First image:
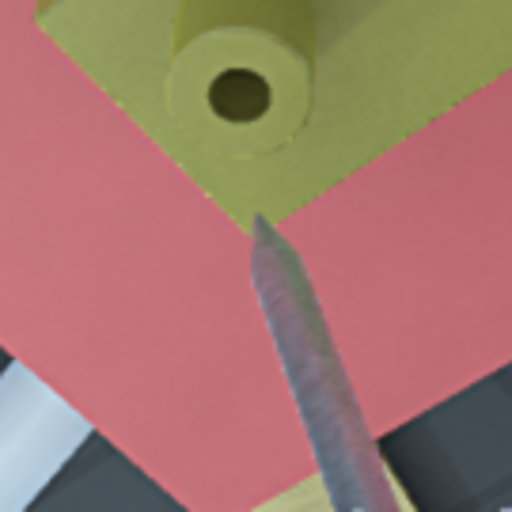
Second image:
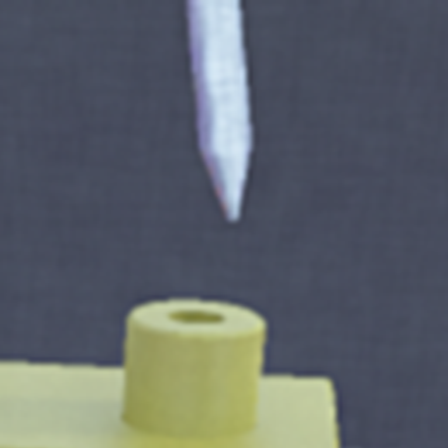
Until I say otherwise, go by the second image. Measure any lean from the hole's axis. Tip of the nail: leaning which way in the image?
Right
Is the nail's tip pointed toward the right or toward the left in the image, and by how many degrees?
Toward the right, 10°
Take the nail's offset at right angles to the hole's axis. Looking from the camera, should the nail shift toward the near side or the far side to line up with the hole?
Near side
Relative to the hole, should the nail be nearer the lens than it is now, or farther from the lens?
Nearer
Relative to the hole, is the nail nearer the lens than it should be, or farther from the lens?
Farther
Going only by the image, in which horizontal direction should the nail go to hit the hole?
Leftward
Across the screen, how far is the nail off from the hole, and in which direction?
2.6 mm to the right
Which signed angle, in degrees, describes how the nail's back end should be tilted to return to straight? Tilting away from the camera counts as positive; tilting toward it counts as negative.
-13°
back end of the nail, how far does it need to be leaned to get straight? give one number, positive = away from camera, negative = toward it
-13°
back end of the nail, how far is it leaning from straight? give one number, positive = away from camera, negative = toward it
+13°
